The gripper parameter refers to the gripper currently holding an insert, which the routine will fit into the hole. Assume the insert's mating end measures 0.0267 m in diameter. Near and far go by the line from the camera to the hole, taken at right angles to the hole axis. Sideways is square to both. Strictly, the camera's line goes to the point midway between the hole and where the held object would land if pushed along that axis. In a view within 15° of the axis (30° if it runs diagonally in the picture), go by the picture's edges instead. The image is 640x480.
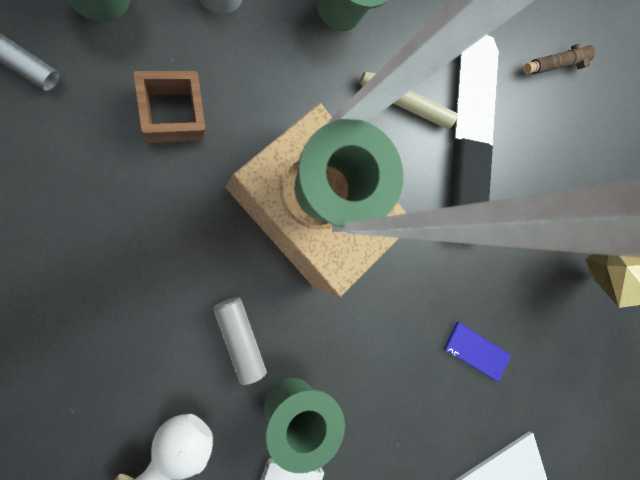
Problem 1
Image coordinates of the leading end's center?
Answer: x=326, y=188
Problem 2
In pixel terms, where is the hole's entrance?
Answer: x=318, y=189
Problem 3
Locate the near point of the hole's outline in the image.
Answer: x=287, y=203
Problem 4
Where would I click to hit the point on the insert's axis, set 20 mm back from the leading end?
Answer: x=342, y=179
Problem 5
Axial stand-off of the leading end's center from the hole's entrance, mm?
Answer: 10 mm
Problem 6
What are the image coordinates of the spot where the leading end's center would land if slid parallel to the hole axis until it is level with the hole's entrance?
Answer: x=319, y=191
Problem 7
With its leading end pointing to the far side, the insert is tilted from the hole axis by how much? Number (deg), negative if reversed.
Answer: 2
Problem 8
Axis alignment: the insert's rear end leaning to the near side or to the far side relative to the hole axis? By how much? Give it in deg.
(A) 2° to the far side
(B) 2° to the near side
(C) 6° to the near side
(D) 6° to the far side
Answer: B
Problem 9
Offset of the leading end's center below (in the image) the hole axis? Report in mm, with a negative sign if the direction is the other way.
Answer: 1
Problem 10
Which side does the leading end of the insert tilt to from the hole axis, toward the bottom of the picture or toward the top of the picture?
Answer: down
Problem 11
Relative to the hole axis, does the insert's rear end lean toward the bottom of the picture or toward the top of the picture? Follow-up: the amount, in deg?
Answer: 2° up
